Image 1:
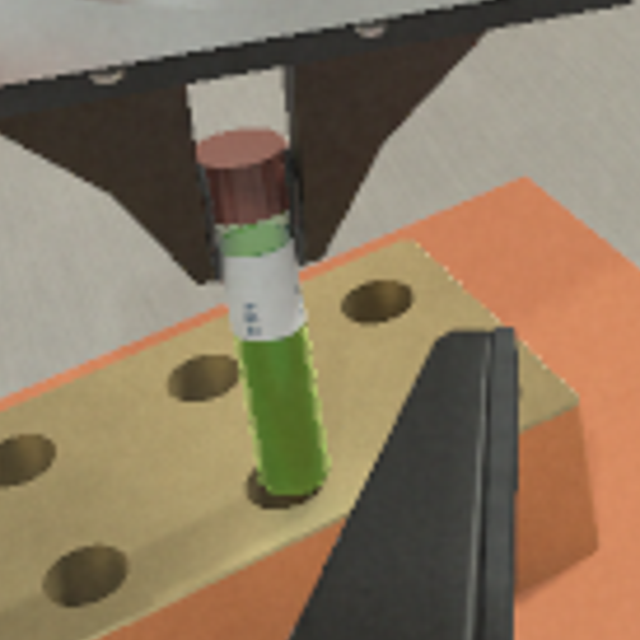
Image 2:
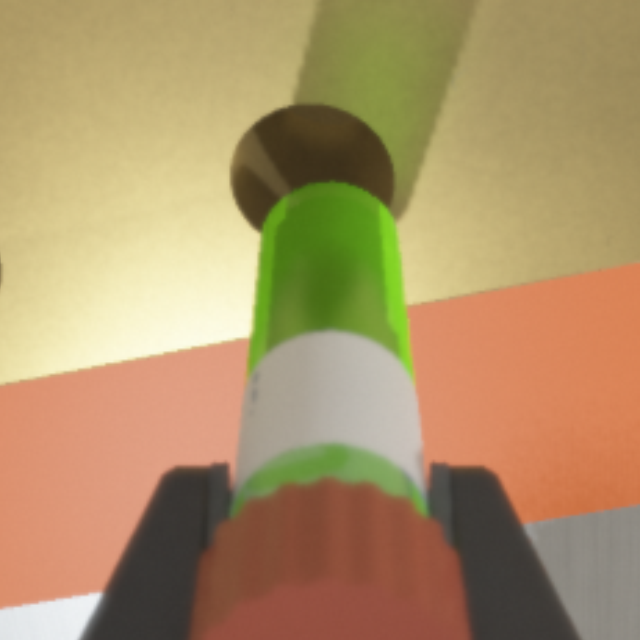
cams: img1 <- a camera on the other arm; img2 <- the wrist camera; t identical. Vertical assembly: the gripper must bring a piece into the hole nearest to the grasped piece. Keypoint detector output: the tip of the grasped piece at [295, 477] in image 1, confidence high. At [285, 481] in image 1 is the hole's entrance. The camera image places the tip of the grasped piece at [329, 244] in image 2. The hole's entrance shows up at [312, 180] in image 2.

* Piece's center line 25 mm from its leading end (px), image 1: [273, 348]
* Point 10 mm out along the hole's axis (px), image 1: [273, 436]
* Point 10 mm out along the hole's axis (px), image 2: [302, 236]
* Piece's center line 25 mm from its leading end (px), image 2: [329, 379]
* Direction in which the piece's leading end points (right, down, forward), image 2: [0.00, -0.45, 0.89]
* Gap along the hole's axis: 4 mm
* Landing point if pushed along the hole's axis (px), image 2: [332, 224]
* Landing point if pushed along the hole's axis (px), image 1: [299, 493]
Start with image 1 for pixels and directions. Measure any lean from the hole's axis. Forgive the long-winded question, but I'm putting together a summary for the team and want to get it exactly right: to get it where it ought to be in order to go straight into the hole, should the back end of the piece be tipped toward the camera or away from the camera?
Toward
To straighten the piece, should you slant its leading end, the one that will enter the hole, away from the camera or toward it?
away
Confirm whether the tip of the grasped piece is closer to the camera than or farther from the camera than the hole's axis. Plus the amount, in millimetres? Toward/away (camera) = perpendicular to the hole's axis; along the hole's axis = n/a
4 mm closer
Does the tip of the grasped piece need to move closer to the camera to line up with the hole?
No
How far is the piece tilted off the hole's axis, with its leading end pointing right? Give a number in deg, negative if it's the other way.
-4
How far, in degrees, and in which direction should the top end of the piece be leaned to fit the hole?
4° to the left
